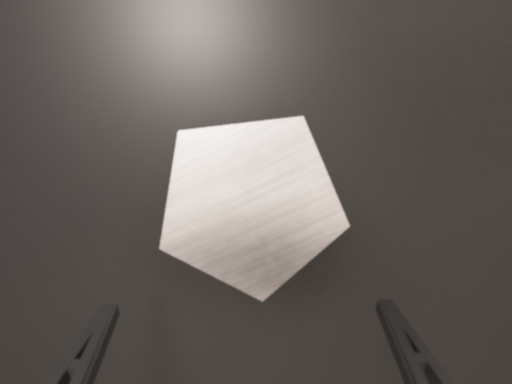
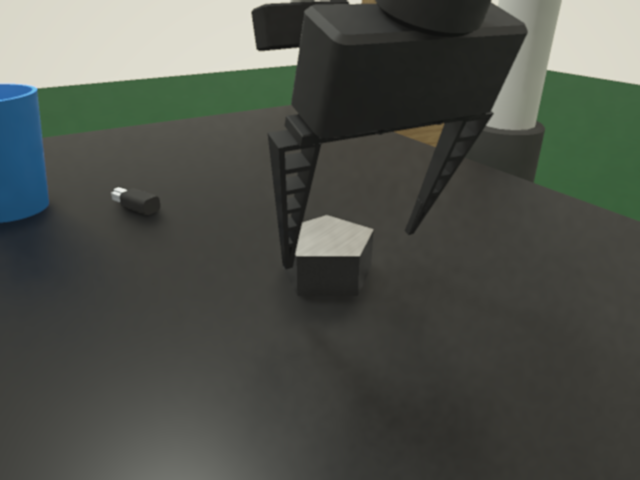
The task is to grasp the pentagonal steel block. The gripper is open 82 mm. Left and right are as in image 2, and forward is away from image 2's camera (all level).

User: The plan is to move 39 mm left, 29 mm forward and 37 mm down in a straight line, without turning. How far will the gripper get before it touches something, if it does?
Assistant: About 30 mm
